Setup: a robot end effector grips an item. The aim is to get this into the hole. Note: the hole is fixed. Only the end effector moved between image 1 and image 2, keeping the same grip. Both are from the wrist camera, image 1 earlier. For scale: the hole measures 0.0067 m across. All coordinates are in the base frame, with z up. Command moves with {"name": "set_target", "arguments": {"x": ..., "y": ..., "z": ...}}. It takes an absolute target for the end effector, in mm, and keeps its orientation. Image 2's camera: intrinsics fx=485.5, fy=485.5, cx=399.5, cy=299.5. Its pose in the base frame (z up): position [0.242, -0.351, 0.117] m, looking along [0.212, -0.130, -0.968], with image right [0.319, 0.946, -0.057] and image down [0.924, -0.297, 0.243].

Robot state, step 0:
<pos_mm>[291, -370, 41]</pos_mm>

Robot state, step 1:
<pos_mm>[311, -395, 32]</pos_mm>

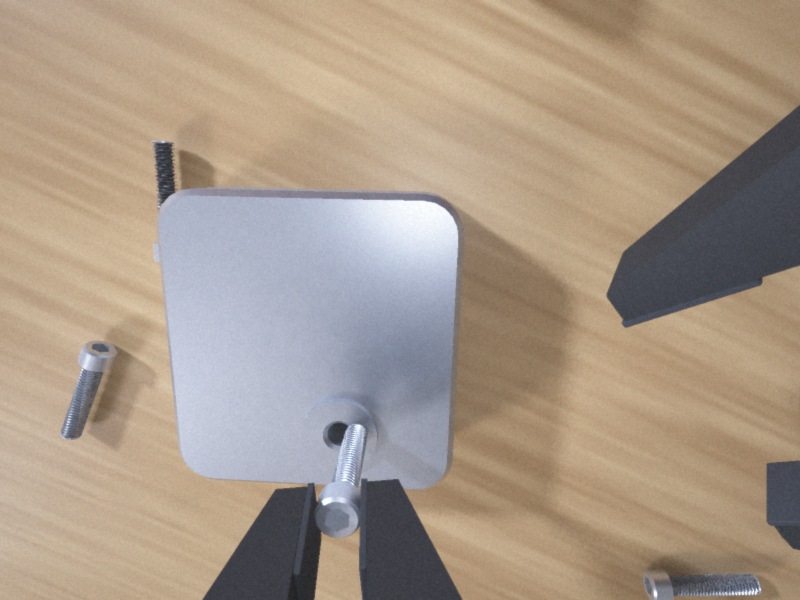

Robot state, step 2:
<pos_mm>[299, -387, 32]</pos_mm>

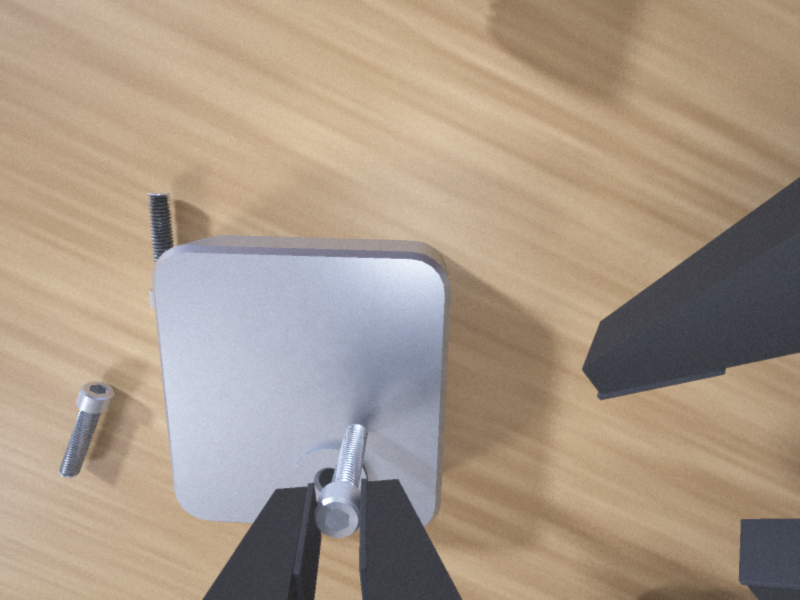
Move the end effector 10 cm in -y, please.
{"name": "set_target", "arguments": {"x": 299, "y": -487, "z": 32}}
